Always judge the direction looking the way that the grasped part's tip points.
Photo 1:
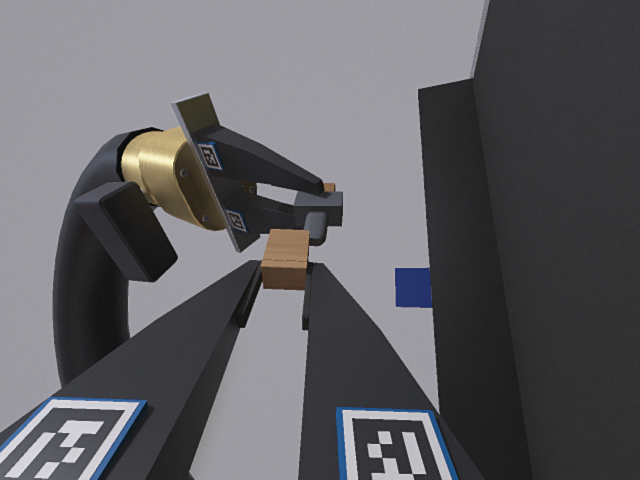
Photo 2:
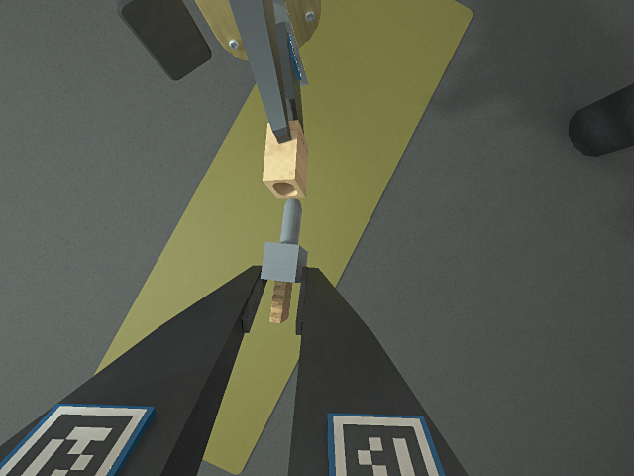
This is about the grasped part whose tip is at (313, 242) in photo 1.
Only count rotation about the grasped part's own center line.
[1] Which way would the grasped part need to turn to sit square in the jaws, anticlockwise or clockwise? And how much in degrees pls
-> clockwise, 6°
